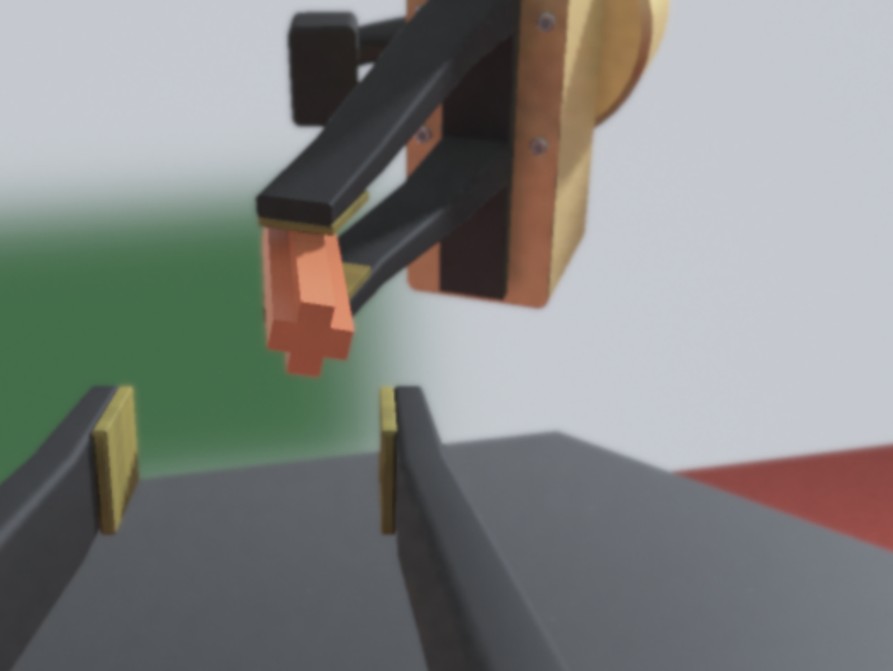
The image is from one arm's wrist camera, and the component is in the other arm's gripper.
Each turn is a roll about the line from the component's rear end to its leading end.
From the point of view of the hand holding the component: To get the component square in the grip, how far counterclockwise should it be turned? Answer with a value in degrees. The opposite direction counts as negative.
-14
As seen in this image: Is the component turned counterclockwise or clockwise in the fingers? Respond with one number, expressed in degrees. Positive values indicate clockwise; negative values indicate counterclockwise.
+14
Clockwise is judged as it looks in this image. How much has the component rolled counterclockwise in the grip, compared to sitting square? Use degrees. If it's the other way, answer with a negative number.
-14
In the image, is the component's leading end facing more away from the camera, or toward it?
Toward
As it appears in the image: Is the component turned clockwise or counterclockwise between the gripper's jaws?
Clockwise
